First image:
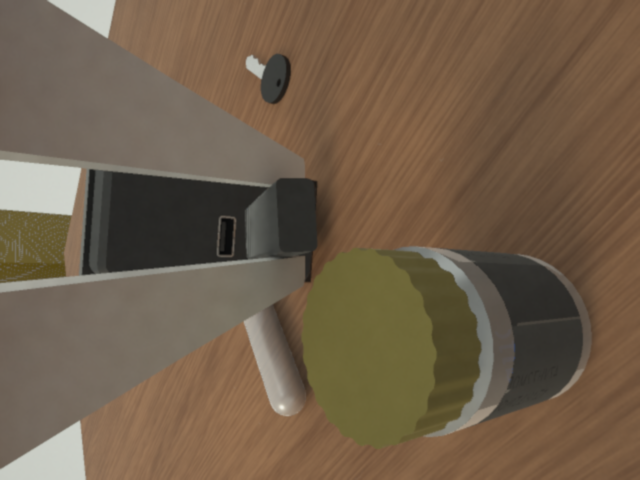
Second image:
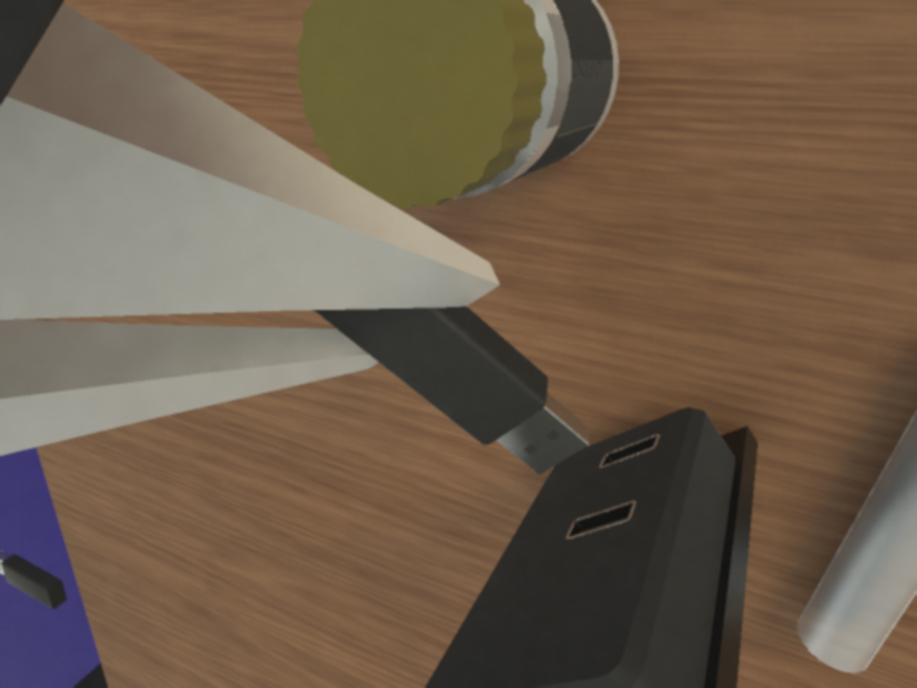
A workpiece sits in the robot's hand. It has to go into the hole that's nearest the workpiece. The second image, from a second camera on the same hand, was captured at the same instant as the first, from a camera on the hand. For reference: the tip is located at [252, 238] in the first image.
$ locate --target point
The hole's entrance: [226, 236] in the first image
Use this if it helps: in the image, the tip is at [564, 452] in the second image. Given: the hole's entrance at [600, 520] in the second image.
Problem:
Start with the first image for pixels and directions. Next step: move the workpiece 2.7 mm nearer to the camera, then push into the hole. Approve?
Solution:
No. Tilt the workpiece's tail end 6° toward the bottom of the picture and 19° further from the camera, pivoting on its tip. Turn it 5° clockwise, as seen from its tail end. Then make that move, and slide it straight in.
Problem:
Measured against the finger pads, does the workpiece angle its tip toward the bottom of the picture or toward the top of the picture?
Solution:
down
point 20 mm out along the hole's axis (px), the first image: [255, 238]
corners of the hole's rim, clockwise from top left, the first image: [220, 217], [234, 218], [232, 255], [218, 255]
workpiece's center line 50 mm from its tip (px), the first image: [296, 215]
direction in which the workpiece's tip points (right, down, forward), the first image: [-0.32, 0.09, 0.94]
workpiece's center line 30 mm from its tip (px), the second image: [440, 348]
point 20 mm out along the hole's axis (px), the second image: [539, 428]
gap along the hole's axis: 13.2 mm
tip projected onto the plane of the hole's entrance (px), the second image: [603, 511]
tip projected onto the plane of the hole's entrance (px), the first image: [233, 236]
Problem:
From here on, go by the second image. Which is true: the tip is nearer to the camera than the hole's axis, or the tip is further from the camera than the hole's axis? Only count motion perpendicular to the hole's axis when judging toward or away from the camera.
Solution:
further
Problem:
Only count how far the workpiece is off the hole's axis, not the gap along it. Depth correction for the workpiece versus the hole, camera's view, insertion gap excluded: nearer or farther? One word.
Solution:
nearer
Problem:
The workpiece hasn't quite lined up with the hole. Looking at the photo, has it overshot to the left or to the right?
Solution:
It has overshot to the right.
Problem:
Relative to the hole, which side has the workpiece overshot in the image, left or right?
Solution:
Right
